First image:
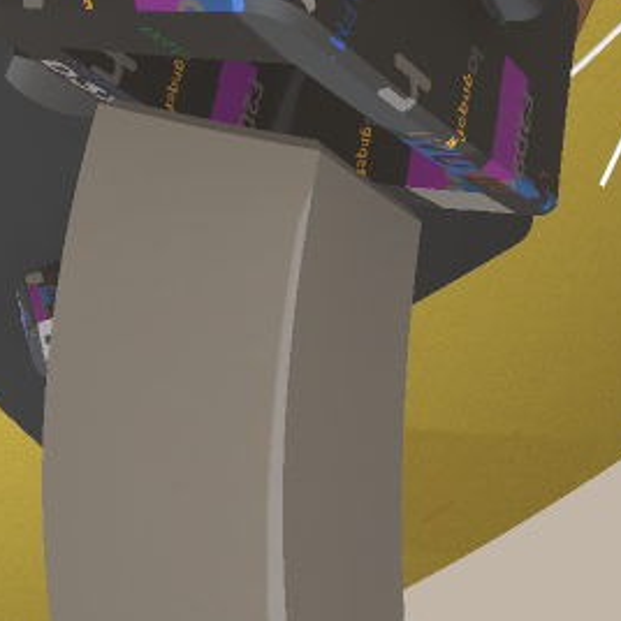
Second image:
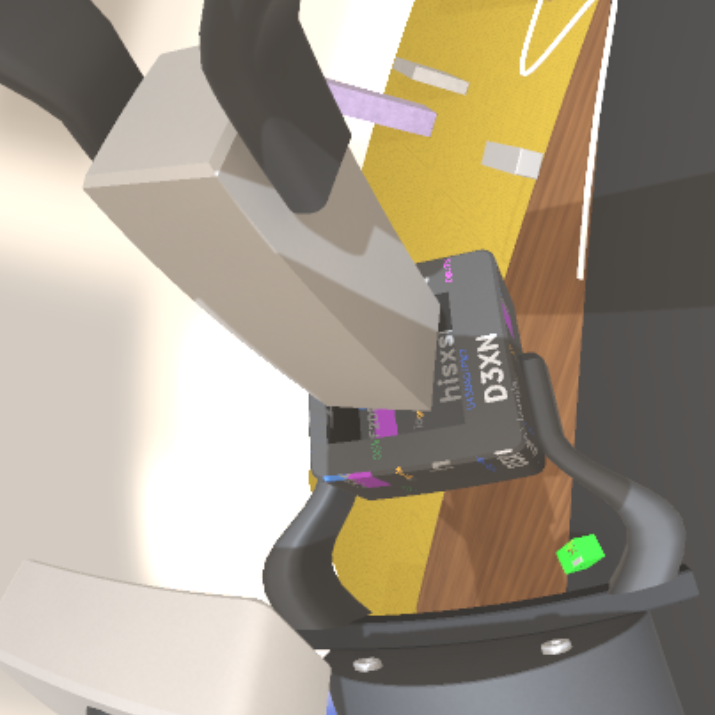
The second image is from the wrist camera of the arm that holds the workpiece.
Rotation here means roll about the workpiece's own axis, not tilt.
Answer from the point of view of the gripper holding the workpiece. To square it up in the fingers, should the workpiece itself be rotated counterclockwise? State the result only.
no
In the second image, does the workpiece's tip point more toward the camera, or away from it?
away
